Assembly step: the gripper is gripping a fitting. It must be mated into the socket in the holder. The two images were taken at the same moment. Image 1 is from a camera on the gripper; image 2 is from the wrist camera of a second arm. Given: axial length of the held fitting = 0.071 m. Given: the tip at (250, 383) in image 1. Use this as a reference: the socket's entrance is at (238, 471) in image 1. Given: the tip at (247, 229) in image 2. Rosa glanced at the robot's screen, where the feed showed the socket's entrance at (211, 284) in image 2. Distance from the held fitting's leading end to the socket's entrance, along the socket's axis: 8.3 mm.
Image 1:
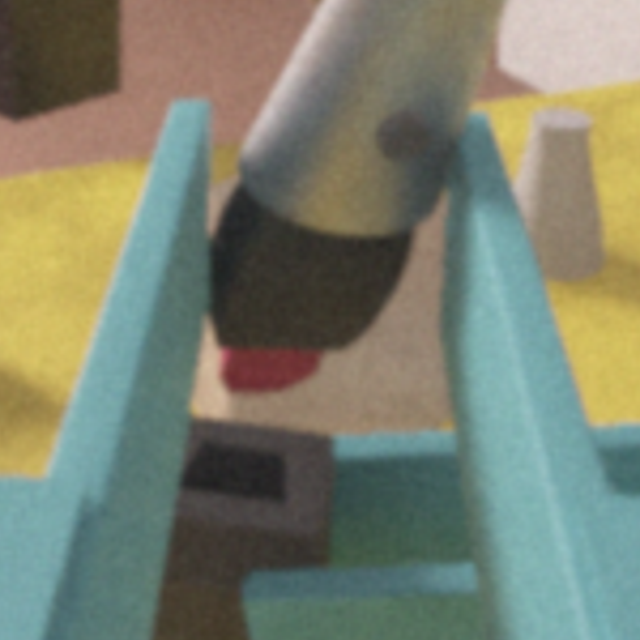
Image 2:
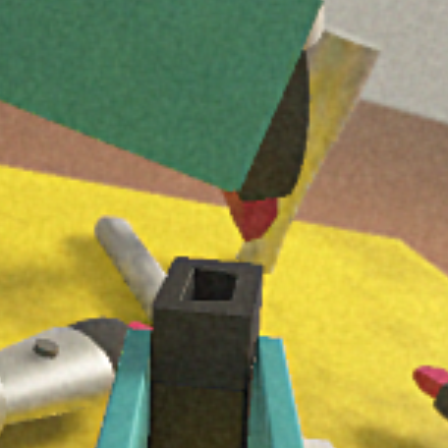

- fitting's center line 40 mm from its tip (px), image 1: (378, 93)
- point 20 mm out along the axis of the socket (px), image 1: (238, 333)
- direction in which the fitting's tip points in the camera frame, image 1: [-0.31, 0.77, 0.56]
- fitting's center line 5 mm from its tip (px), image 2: (249, 197)
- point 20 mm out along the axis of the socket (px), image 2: (218, 137)
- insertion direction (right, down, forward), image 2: [-0.05, 0.93, 0.36]
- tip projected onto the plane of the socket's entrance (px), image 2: (244, 288)
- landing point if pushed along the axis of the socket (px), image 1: (250, 437)
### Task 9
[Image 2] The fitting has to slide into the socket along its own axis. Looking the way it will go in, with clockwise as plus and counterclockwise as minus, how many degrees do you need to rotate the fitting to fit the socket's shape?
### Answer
+23.9°
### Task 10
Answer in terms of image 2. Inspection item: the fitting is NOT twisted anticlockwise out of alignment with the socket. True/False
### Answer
False
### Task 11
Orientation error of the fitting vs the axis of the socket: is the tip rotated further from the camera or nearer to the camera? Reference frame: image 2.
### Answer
further
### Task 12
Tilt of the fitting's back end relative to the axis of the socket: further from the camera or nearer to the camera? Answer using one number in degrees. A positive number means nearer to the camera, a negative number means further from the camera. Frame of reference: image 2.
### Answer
16.3
